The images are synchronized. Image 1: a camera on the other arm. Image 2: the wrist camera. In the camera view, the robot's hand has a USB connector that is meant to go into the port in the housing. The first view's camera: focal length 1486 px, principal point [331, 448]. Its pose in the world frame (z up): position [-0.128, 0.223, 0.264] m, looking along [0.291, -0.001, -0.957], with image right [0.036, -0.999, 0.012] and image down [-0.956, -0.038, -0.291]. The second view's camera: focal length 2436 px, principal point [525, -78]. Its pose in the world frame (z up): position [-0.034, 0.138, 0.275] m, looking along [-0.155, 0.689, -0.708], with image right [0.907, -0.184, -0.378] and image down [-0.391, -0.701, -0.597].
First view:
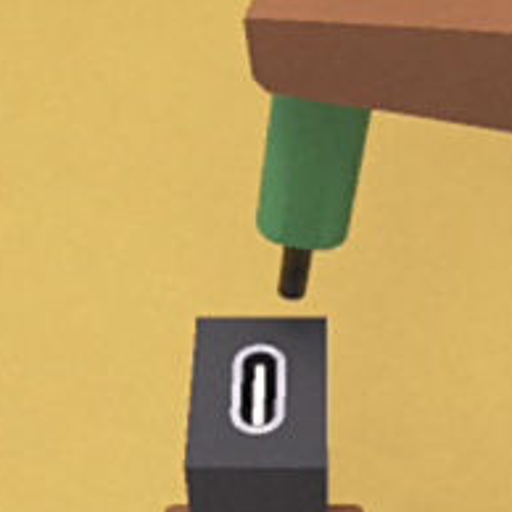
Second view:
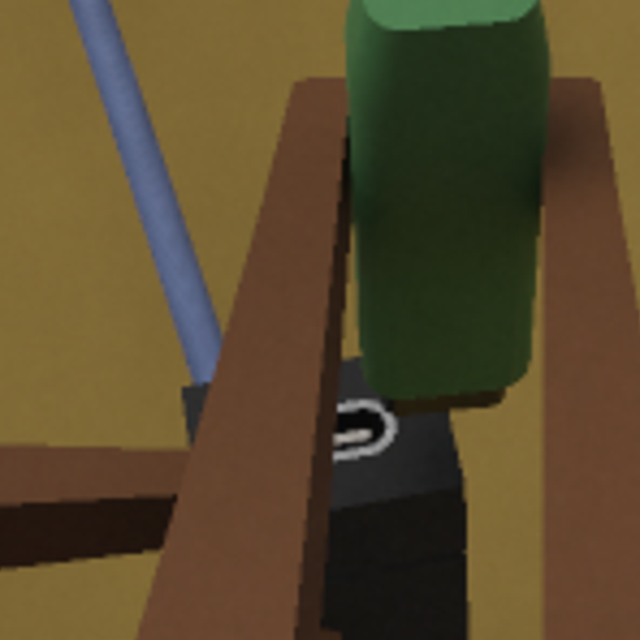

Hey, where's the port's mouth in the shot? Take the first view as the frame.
[258, 388]

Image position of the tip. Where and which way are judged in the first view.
[294, 269]

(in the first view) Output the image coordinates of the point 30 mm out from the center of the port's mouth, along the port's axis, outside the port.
[242, 102]

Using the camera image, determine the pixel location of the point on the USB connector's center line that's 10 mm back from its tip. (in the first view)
[308, 180]

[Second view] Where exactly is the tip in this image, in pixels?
[443, 396]

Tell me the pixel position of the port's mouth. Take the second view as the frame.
[320, 435]

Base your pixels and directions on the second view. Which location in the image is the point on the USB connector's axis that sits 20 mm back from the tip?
[445, 238]

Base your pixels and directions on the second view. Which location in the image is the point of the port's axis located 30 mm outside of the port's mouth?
[293, 146]

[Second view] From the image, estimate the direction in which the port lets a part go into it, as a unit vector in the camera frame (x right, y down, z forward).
[-0.01, 0.72, 0.69]

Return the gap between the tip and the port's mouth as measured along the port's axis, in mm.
6.5

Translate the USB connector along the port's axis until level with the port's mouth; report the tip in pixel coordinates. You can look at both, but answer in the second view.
[445, 452]

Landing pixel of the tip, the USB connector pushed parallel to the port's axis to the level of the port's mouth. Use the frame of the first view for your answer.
[296, 323]

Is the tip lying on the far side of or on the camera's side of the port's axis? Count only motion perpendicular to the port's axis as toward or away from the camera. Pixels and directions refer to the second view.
Camera's side

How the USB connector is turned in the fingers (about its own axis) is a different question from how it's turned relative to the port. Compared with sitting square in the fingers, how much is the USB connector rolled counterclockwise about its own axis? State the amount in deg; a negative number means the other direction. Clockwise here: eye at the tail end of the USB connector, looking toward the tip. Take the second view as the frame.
+8

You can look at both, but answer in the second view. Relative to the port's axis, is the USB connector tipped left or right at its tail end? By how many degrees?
1° right

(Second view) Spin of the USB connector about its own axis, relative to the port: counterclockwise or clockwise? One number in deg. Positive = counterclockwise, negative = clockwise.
-5

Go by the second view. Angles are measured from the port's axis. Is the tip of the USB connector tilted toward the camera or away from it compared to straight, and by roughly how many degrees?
Away from the camera, 8°

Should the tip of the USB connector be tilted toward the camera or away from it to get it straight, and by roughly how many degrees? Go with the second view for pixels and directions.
Toward the camera, 8°

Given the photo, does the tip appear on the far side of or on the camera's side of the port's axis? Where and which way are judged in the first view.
Far side
